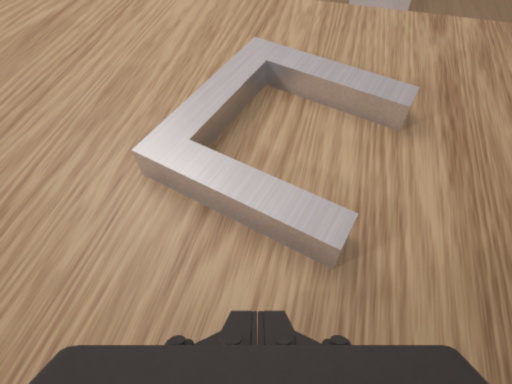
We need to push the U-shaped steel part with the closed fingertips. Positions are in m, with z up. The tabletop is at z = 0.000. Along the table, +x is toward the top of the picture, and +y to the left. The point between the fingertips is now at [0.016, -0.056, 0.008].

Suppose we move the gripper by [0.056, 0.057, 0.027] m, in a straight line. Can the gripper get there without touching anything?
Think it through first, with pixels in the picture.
Path of the gripper's tip: [257, 337] to [105, 161]
Height above the table: 0.008 m to 0.035 m
Nothing is in the way.
Answer: Yes.
